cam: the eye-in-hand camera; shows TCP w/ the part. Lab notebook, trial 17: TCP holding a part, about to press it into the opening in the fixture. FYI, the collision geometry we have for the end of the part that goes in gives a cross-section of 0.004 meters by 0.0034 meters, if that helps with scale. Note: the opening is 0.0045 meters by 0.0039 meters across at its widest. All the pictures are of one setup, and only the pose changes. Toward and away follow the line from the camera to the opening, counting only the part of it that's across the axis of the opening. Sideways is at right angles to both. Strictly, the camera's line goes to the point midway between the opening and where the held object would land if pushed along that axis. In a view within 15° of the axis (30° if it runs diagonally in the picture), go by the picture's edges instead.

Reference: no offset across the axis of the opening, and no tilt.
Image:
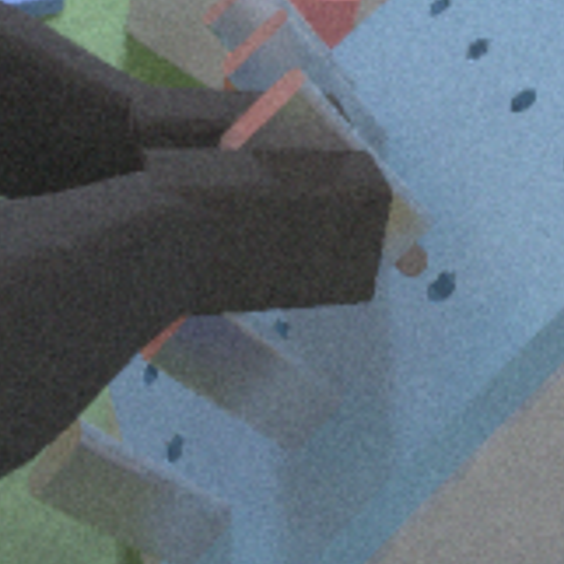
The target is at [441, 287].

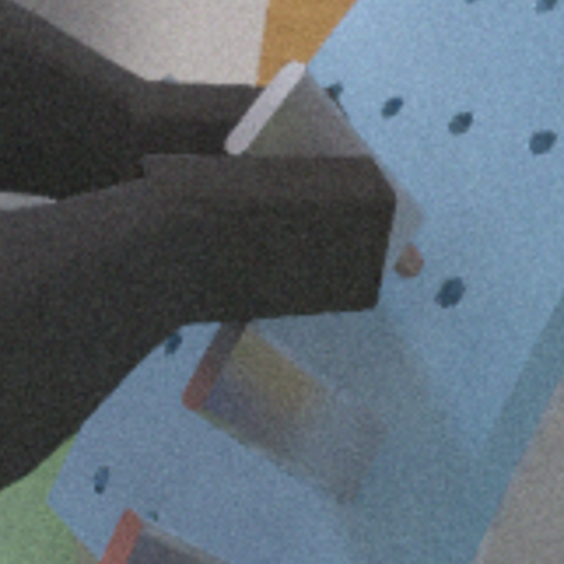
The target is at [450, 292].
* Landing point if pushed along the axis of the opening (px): [441, 294]

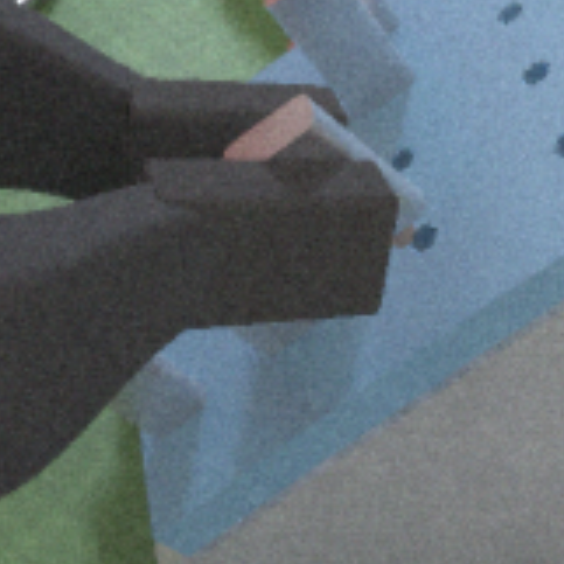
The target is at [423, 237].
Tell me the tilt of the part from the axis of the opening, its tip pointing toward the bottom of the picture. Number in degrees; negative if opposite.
-6
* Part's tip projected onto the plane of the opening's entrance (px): [439, 271]
